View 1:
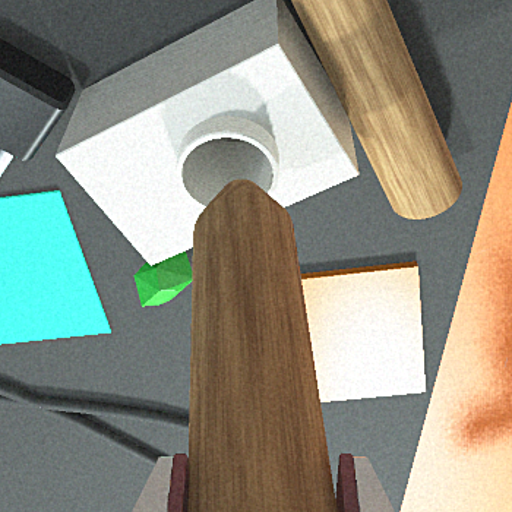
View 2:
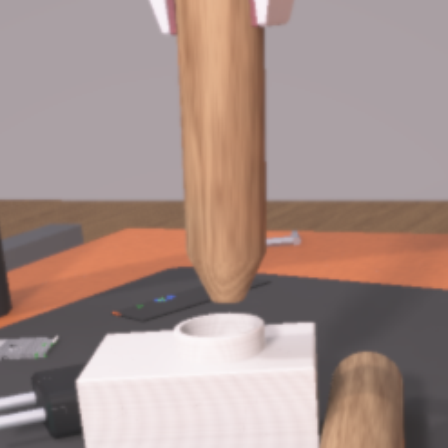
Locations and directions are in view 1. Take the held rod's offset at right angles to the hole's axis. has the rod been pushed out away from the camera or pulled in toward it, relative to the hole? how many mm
pulled in toward the camera, 0.8 mm
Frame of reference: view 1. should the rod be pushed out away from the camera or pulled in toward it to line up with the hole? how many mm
pushed out away from the camera, 0.8 mm
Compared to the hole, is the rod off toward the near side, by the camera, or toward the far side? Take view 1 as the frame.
Toward the near side, 0.8 mm.
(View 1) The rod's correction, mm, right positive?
-3.8 mm
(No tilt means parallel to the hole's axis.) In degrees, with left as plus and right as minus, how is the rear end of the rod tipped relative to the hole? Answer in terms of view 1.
-4°
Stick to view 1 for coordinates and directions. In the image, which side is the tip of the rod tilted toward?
Left
